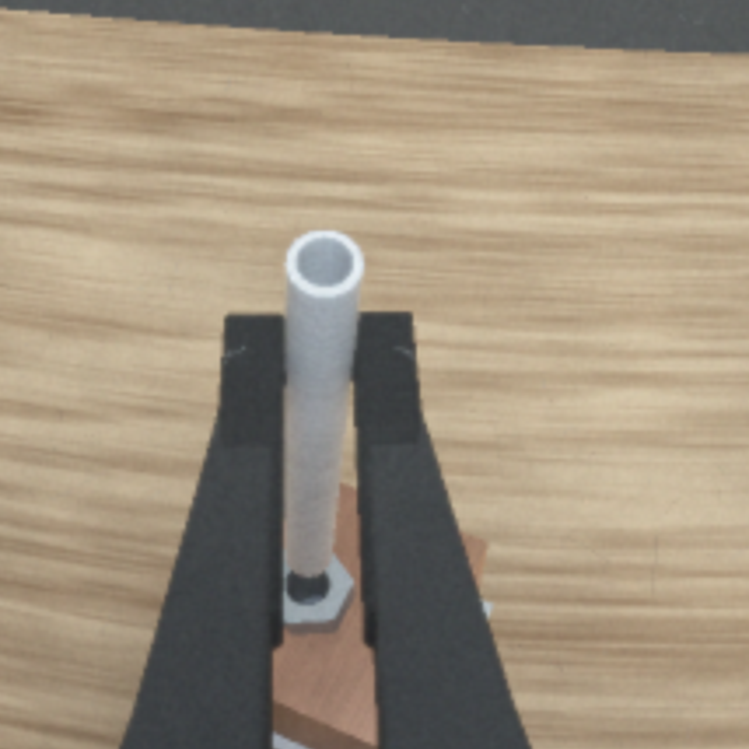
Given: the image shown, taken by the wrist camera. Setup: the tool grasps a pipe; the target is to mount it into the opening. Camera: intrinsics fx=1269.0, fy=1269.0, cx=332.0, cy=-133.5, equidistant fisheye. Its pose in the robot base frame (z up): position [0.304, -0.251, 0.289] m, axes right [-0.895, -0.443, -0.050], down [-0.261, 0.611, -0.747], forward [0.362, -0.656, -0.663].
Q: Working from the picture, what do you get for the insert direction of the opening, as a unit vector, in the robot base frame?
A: [0.00, 0.00, -1.00]
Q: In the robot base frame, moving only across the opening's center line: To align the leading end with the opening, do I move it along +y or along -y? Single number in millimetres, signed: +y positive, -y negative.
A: -3.3
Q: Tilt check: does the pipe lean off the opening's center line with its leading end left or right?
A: Left
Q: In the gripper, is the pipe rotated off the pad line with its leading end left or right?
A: Left
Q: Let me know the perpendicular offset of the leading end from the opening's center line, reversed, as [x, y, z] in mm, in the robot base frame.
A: [4.3, -3.3, 0.0]
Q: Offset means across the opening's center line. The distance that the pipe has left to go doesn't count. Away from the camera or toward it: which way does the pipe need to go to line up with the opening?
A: away
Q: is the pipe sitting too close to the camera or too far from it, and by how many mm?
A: too close to the camera, 5.3 mm
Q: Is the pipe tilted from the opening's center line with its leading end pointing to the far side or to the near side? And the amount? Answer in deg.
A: 1 deg to the far side
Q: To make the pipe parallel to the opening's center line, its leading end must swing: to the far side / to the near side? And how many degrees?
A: 1 deg to the near side
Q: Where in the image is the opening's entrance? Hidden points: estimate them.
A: [307, 584]
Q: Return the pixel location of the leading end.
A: [308, 555]
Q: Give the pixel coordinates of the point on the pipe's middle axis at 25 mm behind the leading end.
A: [311, 500]
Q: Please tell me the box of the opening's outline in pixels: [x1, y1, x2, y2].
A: [284, 563, 330, 605]
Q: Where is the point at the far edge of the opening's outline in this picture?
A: [302, 564]
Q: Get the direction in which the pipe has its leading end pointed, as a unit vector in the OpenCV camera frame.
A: [-0.03, 0.74, 0.67]
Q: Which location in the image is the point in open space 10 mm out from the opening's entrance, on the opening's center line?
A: [303, 568]
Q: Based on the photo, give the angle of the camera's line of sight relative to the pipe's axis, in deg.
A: 17
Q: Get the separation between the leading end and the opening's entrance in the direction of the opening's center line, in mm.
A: 32.9
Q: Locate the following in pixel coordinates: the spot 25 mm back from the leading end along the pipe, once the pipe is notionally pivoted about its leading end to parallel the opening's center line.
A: [295, 499]
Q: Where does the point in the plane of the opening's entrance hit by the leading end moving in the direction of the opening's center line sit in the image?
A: [321, 611]
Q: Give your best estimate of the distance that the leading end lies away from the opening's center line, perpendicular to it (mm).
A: 5.4
